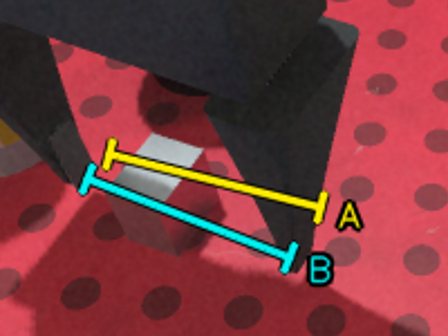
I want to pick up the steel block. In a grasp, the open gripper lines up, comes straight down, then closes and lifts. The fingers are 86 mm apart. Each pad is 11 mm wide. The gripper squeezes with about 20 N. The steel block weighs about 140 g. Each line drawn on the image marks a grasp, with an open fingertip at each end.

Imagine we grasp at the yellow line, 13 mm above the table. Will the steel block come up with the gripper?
Yes
